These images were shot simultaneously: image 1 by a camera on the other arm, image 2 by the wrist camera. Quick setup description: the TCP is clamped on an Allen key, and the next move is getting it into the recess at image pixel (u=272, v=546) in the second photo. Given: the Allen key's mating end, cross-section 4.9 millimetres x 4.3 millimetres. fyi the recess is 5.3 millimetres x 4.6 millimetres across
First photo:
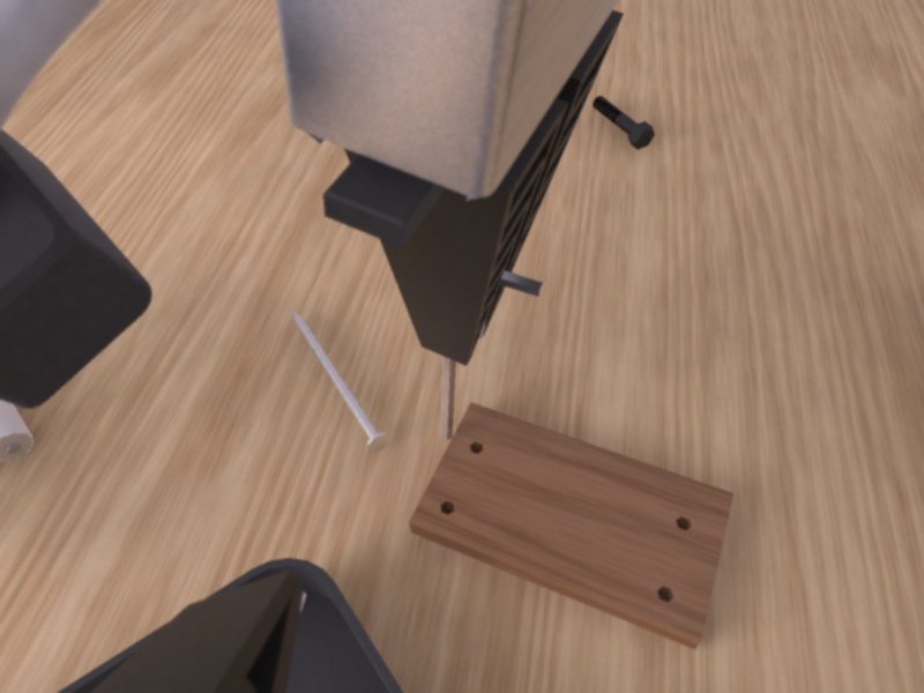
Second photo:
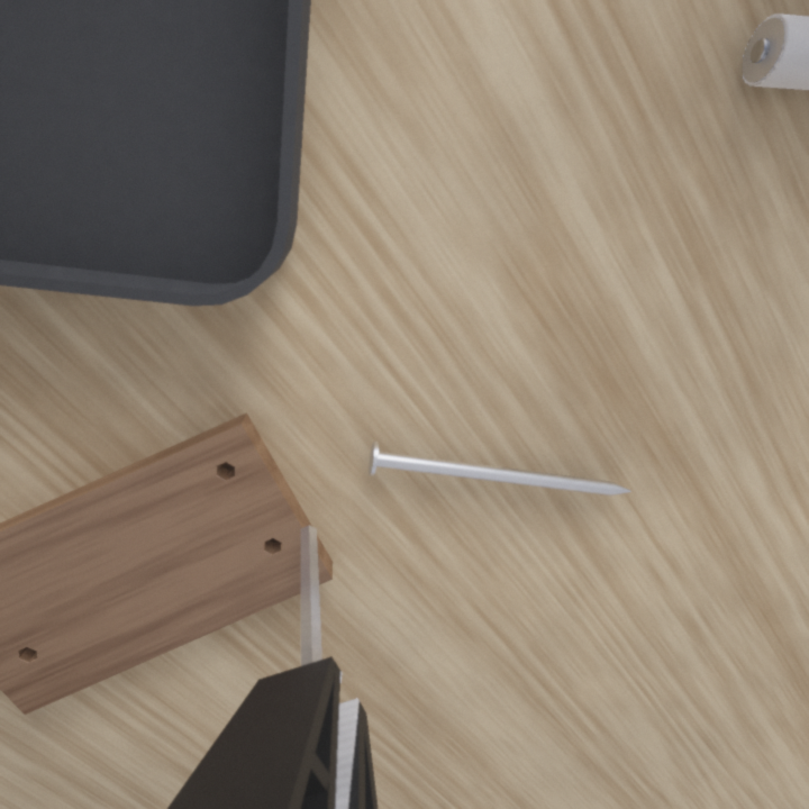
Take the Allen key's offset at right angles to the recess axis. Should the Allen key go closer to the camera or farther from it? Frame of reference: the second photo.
Farther

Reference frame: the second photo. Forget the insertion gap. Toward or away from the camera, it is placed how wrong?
Too much toward the camera

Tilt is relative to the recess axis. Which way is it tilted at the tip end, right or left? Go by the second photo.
left

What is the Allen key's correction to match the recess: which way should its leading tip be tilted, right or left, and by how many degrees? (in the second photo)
Right, 5 degrees

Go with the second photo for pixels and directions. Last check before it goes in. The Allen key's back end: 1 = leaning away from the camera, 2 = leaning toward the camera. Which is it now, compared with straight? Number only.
1

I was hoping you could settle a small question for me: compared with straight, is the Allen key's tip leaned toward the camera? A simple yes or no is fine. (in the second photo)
Yes

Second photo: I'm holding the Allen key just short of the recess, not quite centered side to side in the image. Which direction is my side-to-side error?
Rightward.
